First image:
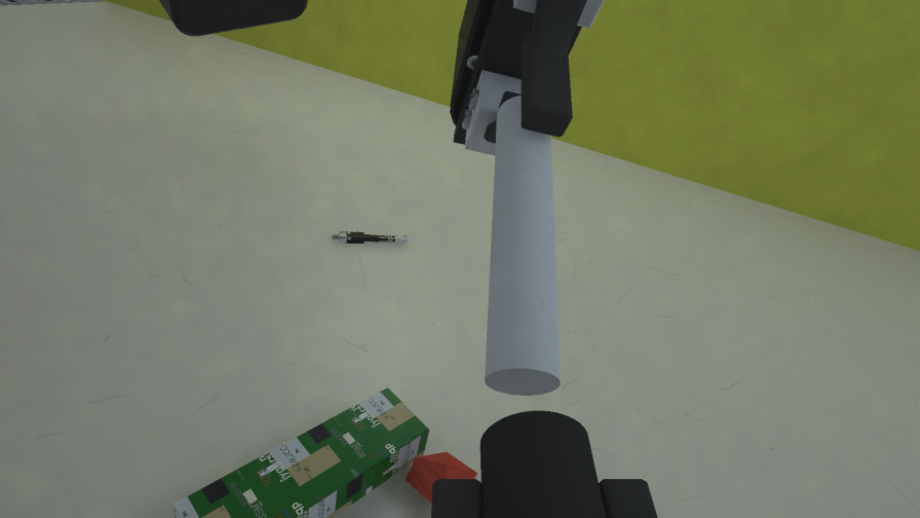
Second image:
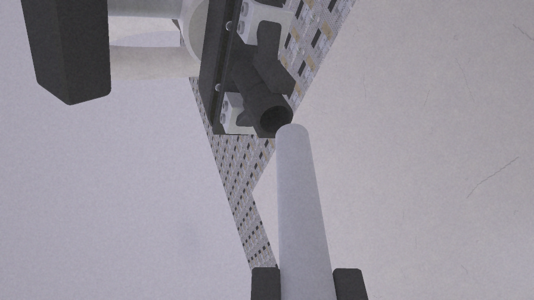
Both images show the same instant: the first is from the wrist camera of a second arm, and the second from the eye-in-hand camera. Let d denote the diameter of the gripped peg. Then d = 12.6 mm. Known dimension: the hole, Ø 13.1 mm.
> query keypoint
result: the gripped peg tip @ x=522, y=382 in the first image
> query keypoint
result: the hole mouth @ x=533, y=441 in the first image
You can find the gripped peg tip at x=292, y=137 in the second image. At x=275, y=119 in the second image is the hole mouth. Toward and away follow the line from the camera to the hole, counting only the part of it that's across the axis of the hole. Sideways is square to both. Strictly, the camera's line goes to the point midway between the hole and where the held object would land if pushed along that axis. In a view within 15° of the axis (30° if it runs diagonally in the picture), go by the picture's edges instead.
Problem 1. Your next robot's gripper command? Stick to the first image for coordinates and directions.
Tilt the gripped peg's back end 7 deg left and 17 deg away from the camera, pivoting on its tip. Shift the gripped peg 0.7 mm right and 2.2 mm toward the camera. Then slide it straight in.
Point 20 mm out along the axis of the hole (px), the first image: x=521, y=339
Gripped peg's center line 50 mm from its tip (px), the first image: x=523, y=164
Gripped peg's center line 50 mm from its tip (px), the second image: x=304, y=259
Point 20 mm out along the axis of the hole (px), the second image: x=293, y=150
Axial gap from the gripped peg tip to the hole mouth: 12.4 mm
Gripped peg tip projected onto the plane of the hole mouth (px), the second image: x=280, y=119
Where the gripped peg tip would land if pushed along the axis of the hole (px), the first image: x=529, y=449
